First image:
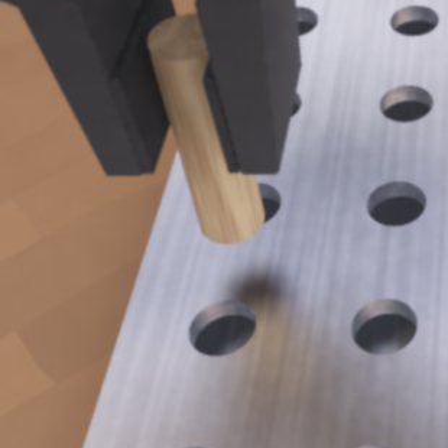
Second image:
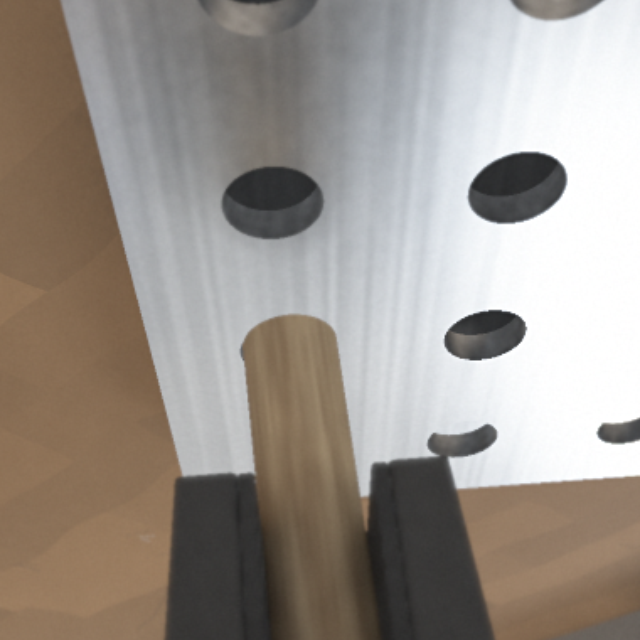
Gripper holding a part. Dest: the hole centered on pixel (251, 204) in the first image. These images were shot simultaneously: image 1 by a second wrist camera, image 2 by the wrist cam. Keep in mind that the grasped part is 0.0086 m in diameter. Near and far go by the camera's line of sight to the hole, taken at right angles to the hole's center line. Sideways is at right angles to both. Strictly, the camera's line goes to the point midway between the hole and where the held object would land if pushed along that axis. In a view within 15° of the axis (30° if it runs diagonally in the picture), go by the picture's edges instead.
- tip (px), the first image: [232, 219]
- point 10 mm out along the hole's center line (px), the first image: [238, 158]
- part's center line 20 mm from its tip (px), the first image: [205, 112]
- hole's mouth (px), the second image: [272, 204]
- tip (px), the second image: [289, 344]
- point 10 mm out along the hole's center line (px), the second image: [280, 295]
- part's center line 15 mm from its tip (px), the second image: [307, 486]
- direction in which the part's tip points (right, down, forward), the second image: [-0.13, -0.87, 0.48]
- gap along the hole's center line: 8 mm
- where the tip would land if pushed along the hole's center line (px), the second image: [283, 275]
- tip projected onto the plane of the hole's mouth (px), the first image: [243, 256]
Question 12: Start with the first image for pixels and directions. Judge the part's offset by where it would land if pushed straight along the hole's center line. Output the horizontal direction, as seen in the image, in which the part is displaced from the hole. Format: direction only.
left
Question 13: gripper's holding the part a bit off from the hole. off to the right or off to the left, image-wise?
to the left
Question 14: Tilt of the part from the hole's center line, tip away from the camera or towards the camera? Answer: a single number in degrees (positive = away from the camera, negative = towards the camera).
0
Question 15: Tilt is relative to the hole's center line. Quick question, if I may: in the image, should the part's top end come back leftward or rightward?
It should come back 2° leftward.
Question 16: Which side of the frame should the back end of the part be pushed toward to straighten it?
Left
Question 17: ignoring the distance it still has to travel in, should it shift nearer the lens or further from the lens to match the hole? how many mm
further from the lens, 9 mm
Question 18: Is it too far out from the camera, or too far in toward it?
Too far in toward the camera, 9 mm.
